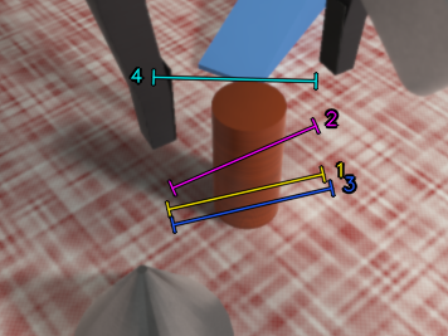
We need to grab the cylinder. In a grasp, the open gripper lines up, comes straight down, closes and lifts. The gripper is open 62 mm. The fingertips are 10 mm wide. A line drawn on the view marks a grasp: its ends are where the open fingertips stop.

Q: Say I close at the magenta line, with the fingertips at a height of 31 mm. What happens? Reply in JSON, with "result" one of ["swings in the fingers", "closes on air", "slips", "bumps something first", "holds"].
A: {"result": "holds"}
